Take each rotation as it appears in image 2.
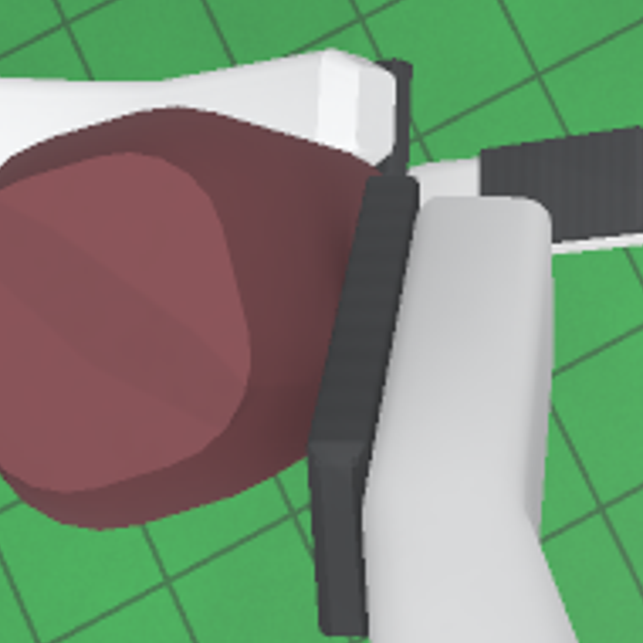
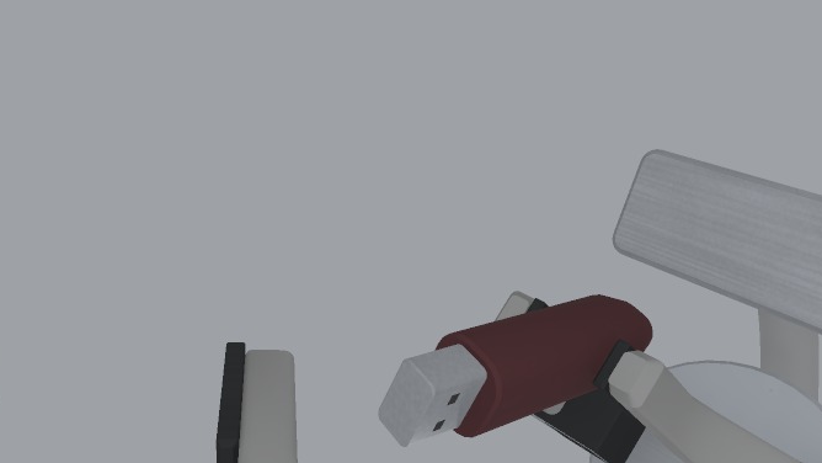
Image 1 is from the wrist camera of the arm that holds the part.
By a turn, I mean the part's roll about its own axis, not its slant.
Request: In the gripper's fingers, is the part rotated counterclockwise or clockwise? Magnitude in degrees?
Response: Clockwise, 16.7 degrees
